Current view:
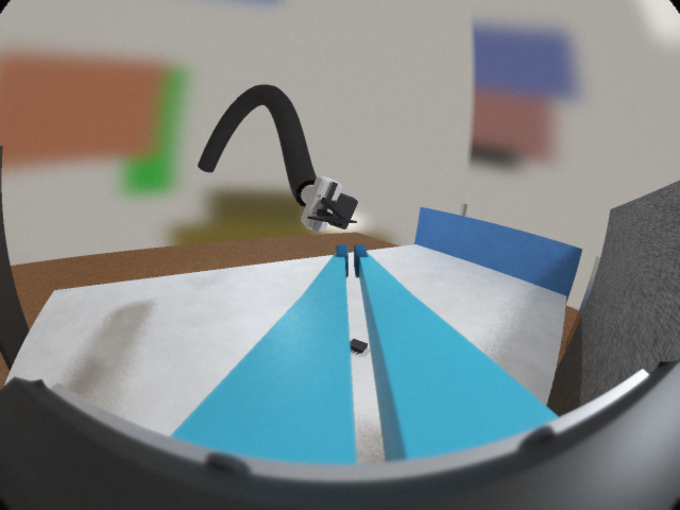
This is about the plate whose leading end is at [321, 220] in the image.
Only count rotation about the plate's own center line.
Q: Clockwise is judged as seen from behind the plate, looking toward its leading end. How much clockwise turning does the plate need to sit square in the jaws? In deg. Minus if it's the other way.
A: -16

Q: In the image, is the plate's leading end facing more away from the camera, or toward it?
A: Toward

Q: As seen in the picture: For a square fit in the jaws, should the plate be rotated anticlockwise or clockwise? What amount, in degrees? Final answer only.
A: 16° clockwise

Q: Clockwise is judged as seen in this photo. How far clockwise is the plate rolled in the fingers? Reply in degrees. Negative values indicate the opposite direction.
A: -16
